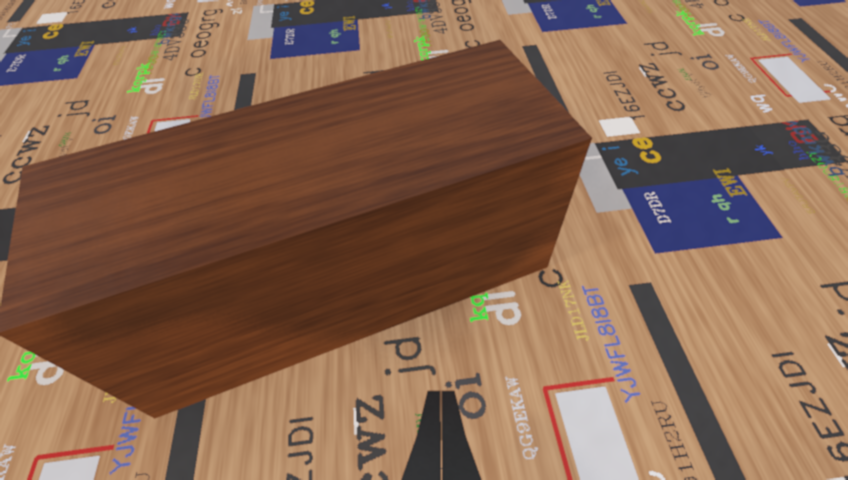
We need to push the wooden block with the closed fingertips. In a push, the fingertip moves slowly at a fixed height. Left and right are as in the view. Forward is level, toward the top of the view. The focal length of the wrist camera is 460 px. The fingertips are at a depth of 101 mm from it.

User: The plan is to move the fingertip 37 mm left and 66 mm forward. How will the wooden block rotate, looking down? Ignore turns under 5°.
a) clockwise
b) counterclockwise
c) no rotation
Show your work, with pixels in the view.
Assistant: The push goes from (441, 415) to (316, 195).
In the view, it goes mostly up.
The center of mass is at (330, 225). Projected to the push's height, it's at (320, 196).
The push's line passes through the center of mass.
Pushing up, through the center of mass, slides it with almost no turn.
Answer: c

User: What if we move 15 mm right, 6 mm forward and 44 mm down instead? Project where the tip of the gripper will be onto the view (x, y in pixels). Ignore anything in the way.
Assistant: (490, 436)

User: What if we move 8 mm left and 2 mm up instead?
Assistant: (403, 413)
